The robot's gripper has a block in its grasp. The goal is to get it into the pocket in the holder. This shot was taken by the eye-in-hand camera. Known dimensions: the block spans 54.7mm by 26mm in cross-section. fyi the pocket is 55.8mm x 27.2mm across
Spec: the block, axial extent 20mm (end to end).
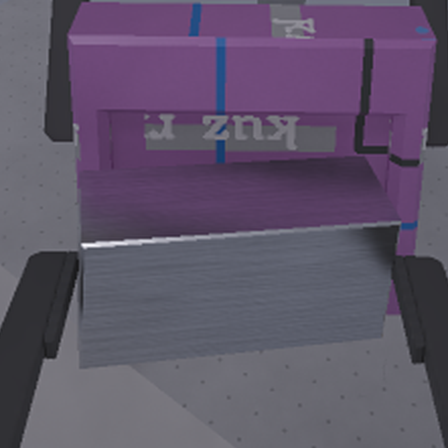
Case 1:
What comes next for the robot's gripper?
Tilt the block's rear end 12° left, pivoting on its leading end. Roll it 4° counterclockwise, as seen from its rear end. Shift the block 5.4 mm right and 4.4 mm closer to the camera. Then push it straight in.

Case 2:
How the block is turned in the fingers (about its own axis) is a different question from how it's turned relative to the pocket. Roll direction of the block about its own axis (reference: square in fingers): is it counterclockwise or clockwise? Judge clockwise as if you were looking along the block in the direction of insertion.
Clockwise

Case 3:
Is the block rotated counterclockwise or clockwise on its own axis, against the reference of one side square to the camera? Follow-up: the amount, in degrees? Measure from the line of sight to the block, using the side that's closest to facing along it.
16° clockwise
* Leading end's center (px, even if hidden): [221, 218]
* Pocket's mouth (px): [249, 179]
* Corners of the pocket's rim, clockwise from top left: [107, 118], [395, 122], [385, 236], [112, 232]
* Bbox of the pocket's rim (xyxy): [107, 118, 395, 236]
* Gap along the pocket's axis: 6.6 mm
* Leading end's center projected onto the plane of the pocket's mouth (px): [222, 196]
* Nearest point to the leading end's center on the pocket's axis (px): [250, 200]
